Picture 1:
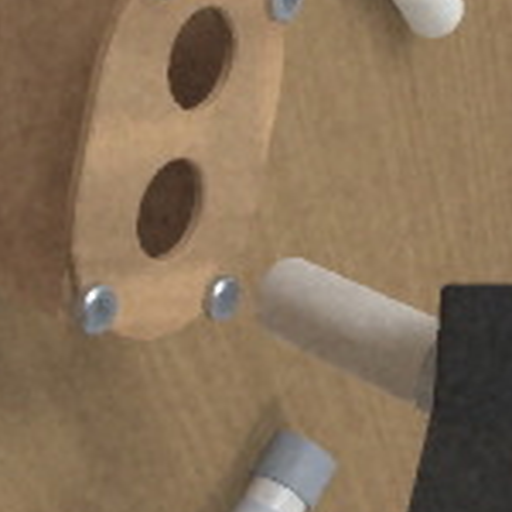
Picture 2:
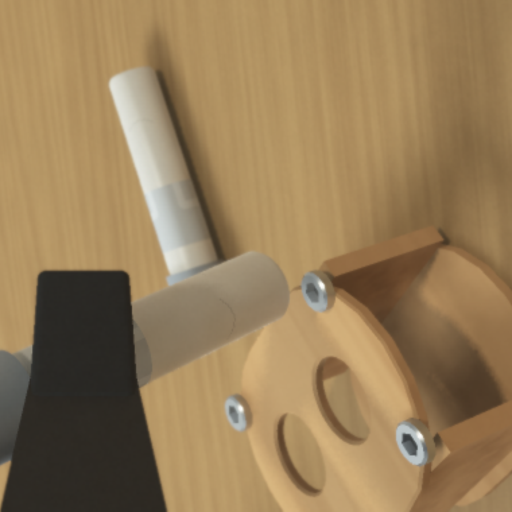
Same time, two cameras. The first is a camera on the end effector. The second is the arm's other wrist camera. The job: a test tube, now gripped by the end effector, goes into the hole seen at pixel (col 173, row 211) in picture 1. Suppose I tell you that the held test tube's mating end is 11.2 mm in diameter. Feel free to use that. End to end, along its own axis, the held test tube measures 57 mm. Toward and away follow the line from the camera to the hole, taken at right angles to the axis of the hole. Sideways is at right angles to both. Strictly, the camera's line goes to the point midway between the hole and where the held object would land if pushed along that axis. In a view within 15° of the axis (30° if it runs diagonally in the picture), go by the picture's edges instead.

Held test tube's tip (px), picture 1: (279, 293)
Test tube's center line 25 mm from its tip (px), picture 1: (425, 362)
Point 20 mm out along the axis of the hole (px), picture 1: (303, 255)
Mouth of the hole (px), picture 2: (340, 399)
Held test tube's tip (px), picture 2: (266, 284)
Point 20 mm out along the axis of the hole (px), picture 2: (235, 441)
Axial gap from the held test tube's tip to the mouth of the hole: 6.9 mm
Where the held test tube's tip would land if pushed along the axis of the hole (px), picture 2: (301, 272)
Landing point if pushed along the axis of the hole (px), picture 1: (239, 279)

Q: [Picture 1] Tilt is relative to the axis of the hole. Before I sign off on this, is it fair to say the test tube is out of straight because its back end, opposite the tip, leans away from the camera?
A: No

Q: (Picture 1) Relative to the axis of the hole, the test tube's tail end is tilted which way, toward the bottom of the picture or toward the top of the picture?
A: Down

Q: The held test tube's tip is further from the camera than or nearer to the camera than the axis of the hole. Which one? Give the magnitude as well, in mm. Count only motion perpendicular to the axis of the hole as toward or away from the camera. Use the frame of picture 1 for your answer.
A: Further, 19.2 mm

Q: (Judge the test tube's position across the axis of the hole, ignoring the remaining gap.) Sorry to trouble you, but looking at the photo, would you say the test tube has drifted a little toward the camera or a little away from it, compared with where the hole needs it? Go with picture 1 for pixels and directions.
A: away

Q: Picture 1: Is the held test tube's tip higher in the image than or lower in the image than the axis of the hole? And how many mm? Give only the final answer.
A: Lower, 5.6 mm
